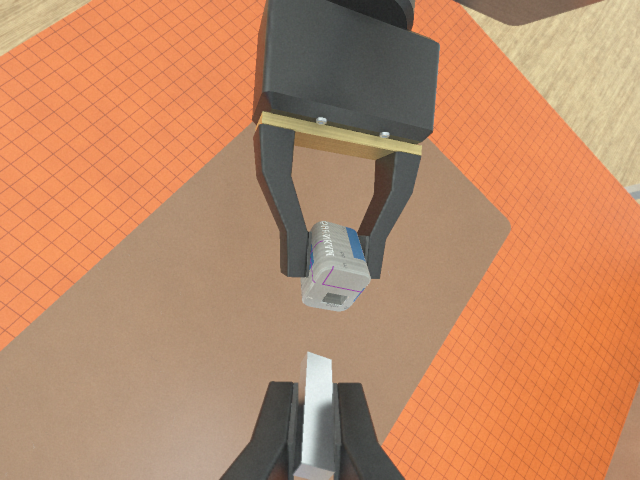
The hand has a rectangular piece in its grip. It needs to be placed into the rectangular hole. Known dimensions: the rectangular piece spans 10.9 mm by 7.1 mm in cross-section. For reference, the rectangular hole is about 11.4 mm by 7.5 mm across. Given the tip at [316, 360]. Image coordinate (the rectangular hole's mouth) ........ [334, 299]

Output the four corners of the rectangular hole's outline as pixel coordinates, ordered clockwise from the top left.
[327, 293], [348, 297], [341, 305], [321, 302]
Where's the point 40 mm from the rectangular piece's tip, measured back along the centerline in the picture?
[313, 468]
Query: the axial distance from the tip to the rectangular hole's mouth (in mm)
29.7 mm
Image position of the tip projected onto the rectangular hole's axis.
[344, 356]
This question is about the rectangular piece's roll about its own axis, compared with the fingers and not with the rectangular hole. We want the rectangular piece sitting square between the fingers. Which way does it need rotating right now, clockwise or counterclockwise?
It needs rotating counterclockwise, by 24°.
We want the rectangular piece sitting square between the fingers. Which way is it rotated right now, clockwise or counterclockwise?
Right now it's rotated clockwise, by 24°.
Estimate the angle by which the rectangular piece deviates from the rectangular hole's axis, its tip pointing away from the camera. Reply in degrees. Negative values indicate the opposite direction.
17
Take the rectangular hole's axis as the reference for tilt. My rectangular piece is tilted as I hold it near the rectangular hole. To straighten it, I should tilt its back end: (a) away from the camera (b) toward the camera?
a
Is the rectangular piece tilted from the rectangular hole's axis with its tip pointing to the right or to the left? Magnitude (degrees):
right, 5°
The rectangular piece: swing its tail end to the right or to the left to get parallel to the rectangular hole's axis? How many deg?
right, 5°
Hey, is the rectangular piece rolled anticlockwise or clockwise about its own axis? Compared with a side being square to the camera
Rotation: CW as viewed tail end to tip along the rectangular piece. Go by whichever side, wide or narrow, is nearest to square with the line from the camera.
clockwise
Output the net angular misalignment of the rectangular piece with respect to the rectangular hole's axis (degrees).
18°
